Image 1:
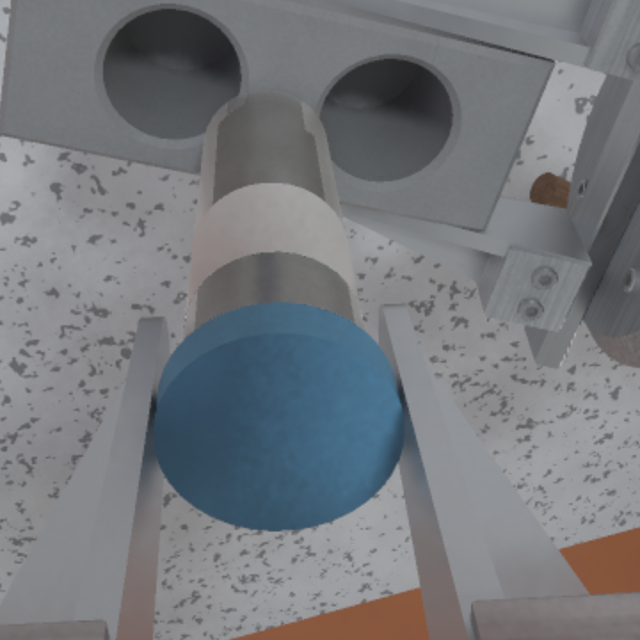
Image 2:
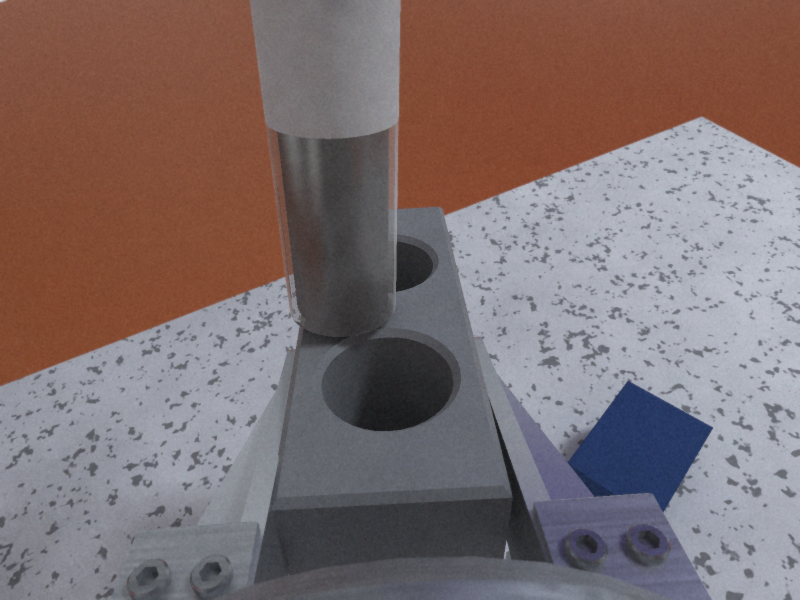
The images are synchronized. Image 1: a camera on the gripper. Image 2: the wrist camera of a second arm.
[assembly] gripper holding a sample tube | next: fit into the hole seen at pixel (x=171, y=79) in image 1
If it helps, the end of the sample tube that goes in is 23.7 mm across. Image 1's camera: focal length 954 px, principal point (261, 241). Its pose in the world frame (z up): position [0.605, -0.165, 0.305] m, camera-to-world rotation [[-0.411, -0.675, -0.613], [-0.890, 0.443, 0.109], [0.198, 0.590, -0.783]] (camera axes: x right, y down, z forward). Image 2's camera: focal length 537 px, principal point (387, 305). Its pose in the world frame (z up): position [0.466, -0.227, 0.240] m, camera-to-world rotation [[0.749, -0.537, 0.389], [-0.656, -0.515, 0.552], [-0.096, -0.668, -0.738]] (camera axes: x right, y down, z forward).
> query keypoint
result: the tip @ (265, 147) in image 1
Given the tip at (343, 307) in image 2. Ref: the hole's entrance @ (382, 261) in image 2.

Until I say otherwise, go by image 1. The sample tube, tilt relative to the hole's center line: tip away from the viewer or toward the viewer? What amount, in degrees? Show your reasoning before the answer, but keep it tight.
Tip at (265, 147)
50 mm back along its center line: (271, 280)
If it were straight, that would be at (273, 296)
The difference has a component of 15.9 px toward the viewer
At about 5.68 px/mm, that's 15.9 / 5.68 = 2.8 mm
Its rear end leans asin(2.8 / 50) = 3° that way, so its tip points away from the viewer
Answer: away, 3°
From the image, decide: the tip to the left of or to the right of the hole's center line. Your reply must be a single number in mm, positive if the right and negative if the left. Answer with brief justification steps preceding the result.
Tip at (265, 147), hole at (171, 79)
Gap along the axis ≈ 0.8 mm
Pushed straight in, it lands at (265, 145)
Its miss has a component of 95.7 px to the right
Scale that way ≈ 5.32 px/mm
Offset = 95.7 / 5.32 = 18.0 mm
Answer: 18.0
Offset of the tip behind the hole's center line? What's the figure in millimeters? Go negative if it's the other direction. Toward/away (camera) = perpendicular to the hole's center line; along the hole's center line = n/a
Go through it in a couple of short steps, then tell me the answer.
Image 1: tip at (265, 147), hole at (171, 79)
Image 2: tip at (343, 307), hole at (382, 261)
Let g be the gap along the axis, d the offset away from image 1's camera, and s the offset to the right in image 1
s ≈ 18.0 mm
In image 1 it looks 9.6 mm out along the axis: 0.38 g + 0.92 d - 0.12 s = 9.6
In image 2 it looks -9.8 mm out along the axis: 0.85 g - 0.08 d - 0.52 s = -9.8
Solving: g = 0.7 mm, d = 12.5 mm
Answer: 12.5
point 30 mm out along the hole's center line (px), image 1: (160, 151)
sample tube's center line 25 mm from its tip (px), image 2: (337, 204)
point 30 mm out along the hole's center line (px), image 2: (375, 146)
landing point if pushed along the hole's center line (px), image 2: (343, 310)
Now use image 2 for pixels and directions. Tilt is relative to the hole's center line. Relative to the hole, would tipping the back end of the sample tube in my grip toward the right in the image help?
No
